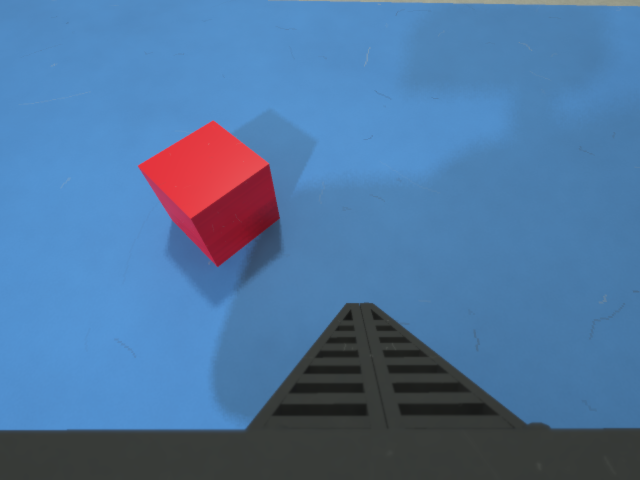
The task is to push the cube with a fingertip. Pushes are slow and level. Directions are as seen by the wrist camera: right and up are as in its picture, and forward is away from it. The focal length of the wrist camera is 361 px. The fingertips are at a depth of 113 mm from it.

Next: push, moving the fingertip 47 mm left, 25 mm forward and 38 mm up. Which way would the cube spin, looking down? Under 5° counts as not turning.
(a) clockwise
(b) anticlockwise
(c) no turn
c

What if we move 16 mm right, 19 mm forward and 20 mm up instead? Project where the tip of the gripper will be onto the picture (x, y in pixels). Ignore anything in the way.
[398, 252]
